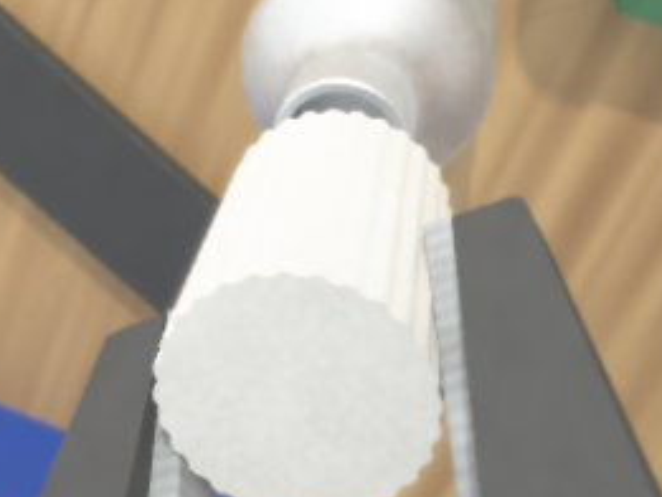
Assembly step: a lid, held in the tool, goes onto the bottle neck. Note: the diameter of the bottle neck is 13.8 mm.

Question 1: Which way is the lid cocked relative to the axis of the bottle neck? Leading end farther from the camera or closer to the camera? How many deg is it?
1° closer
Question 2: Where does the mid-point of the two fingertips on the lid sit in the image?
(318, 282)
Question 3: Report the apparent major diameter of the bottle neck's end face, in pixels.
139
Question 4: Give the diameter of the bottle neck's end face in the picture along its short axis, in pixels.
126
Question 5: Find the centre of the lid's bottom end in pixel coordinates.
(339, 212)
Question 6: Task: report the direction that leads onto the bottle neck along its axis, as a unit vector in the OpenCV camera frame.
[0.18, -0.31, 0.94]
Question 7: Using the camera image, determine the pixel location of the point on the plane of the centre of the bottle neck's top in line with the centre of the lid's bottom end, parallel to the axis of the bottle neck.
(357, 150)
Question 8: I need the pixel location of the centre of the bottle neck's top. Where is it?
(340, 145)
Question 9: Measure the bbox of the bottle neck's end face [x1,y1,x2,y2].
[272, 79, 409, 208]
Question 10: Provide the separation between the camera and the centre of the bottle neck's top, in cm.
11.4 cm
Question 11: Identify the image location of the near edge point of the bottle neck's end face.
(359, 83)
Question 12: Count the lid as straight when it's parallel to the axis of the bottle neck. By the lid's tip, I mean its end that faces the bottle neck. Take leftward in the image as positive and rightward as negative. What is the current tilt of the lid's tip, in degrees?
2°
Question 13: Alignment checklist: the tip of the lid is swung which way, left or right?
left
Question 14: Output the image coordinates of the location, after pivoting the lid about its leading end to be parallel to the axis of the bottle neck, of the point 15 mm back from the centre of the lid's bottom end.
(312, 301)
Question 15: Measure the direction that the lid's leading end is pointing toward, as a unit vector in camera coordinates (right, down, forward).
[0.15, -0.32, 0.93]
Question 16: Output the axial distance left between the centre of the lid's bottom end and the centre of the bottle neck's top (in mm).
14
